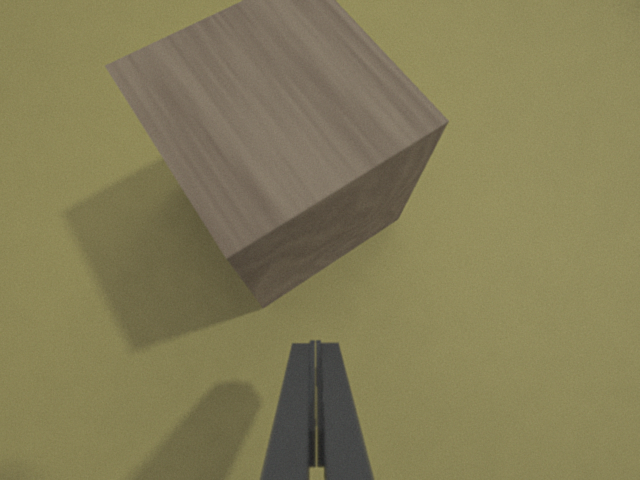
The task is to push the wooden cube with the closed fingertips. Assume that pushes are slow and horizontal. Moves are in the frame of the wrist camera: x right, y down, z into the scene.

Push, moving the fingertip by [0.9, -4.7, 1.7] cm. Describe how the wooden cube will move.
It slides, and turns counterclockwise by about 20° (seen from above).

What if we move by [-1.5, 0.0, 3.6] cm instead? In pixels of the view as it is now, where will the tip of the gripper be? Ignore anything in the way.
[274, 325]

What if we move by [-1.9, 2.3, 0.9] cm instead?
[247, 427]
